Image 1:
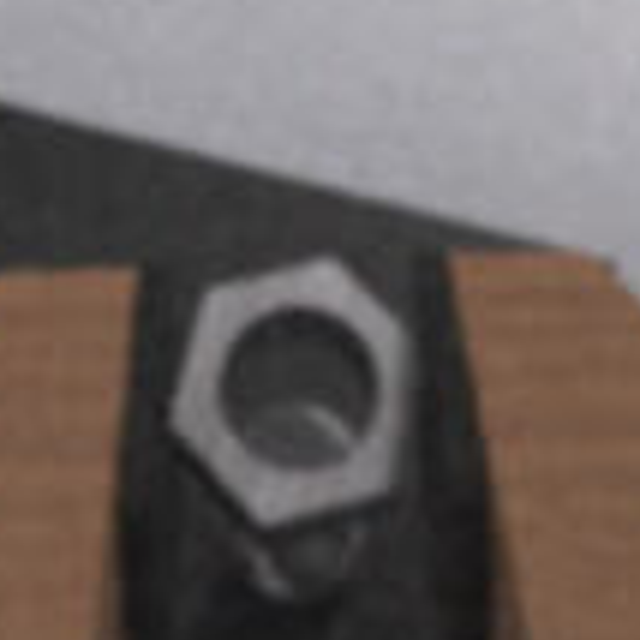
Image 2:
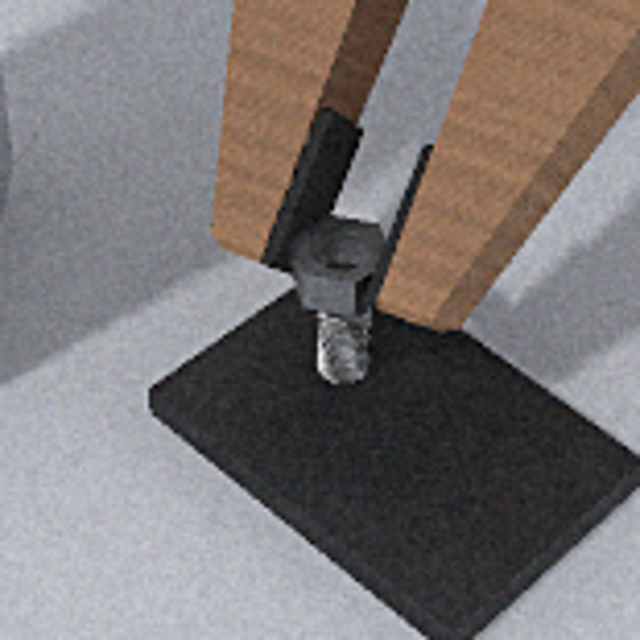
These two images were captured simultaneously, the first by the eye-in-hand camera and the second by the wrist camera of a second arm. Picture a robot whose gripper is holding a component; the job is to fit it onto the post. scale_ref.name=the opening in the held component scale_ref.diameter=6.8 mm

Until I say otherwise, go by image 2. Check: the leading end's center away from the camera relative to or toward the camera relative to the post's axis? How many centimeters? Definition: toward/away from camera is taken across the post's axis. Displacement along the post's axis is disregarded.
0.1 cm toward

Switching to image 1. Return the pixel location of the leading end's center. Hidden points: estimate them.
[296, 421]

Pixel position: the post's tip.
[298, 470]

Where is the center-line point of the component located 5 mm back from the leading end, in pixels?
[299, 387]

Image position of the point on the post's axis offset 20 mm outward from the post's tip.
[296, 302]

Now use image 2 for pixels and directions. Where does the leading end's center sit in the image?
[341, 283]

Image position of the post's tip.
[344, 302]

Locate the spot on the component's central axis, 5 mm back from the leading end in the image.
[341, 248]

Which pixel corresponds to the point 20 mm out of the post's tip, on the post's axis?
[346, 167]

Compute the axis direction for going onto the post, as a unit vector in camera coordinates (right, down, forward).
[-0.09, 0.75, 0.66]

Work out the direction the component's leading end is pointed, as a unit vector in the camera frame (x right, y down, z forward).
[-0.08, 0.78, 0.62]

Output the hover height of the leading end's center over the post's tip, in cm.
0.4

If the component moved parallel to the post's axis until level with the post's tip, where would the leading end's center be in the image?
[340, 307]

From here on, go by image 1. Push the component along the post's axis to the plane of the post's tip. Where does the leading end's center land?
[296, 449]
